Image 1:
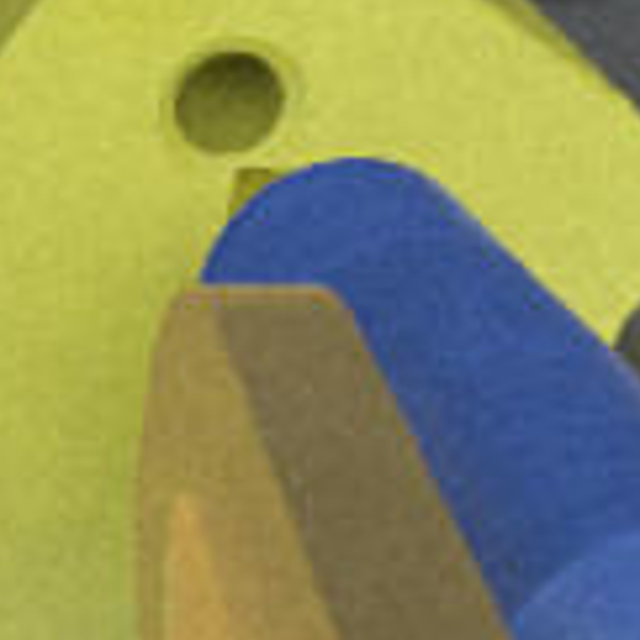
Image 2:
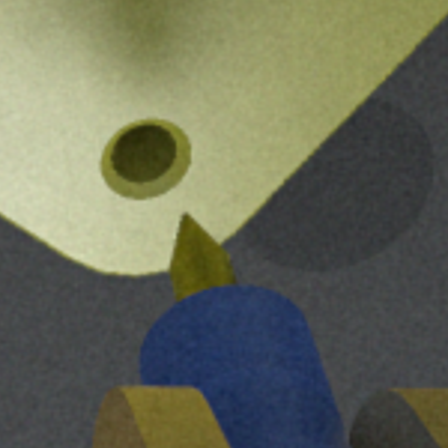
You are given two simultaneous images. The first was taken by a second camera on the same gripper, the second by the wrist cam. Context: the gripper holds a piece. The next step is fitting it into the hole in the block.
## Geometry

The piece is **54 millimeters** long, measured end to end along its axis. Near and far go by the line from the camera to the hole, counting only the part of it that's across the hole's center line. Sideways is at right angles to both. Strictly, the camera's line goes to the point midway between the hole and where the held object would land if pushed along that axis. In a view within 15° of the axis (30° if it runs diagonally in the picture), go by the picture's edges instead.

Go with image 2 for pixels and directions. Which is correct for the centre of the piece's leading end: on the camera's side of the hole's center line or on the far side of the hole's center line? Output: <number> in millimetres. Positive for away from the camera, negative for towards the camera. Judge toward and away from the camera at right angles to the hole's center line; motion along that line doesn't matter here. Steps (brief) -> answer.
Image 2: tip at (185, 216), hole at (145, 159)
Image 1: tip at (241, 175), hole at (233, 110)
Let g be the gap along the axis, d the offset away from image 2's camera, and s the offset to the right in image 2
s ≈ 1.3 mm
In image 2 it looks 4.9 mm out along the axis: 0.5 g + 0.86 d - 0.01 s = 4.9
In image 1 it looks 2.6 mm out along the axis: 0.39 g - 0.91 d - 0.16 s = 2.6
Solving: g = 8.7 mm, d = 0.6 mm
Answer: +0.6
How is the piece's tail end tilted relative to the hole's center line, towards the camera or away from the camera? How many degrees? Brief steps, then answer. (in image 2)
If it were straight, the piece would be seen about 32° from end-on
It's seen about 35° from end-on
Its tail end leans 35 - 32 = 3° away from the camera, so its tip points towards the camera
Answer: 3° away
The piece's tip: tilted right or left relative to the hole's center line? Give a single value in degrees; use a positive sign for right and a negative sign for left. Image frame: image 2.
+2
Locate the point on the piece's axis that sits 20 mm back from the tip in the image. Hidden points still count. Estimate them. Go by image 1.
(365, 326)
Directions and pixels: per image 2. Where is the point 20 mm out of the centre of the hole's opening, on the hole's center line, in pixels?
(193, 297)
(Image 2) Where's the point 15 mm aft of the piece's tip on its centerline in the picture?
(219, 338)
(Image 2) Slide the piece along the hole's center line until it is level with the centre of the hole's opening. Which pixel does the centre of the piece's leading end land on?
(164, 160)
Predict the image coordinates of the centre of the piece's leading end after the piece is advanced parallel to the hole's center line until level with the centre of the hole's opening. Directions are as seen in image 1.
(201, 110)
